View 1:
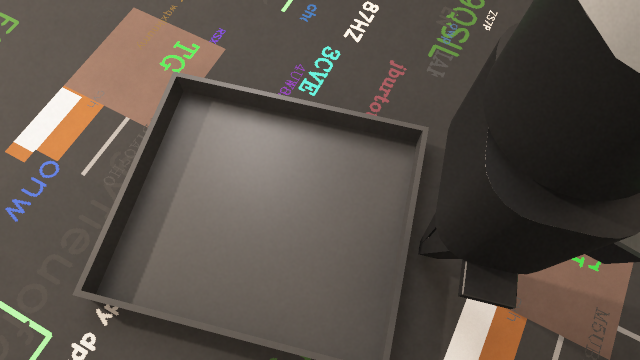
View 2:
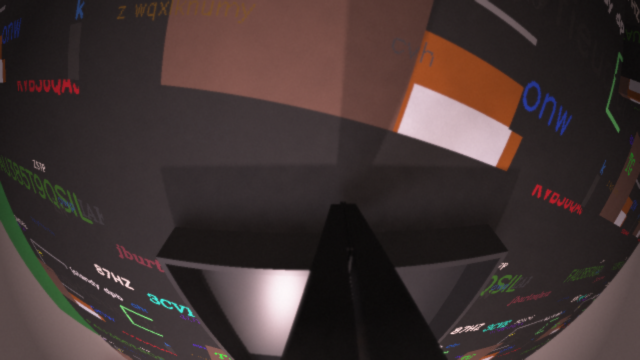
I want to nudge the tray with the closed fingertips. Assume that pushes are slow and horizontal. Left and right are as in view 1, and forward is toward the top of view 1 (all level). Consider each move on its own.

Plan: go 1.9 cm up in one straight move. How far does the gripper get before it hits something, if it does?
All the way

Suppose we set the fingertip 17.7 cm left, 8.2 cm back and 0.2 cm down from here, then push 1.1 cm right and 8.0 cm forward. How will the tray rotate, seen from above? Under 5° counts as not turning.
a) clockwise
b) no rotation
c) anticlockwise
a

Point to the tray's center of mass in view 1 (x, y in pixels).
[267, 212]
